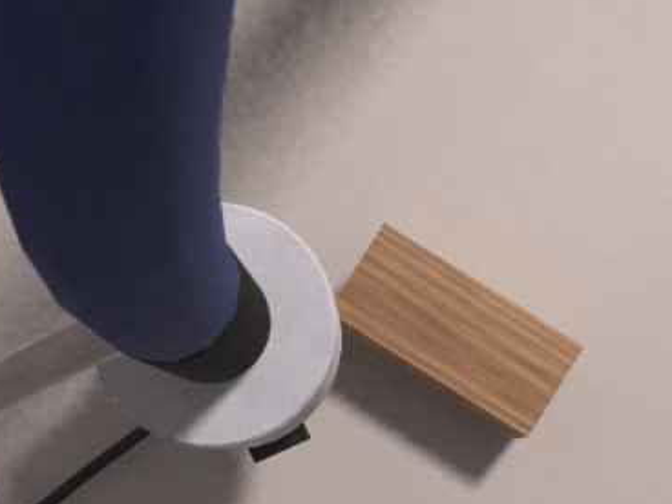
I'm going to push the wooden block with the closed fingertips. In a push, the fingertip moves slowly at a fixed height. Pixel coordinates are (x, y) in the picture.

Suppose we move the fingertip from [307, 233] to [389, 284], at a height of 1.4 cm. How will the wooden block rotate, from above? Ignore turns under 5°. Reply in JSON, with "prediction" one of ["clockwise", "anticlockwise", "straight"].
{"prediction": "straight"}
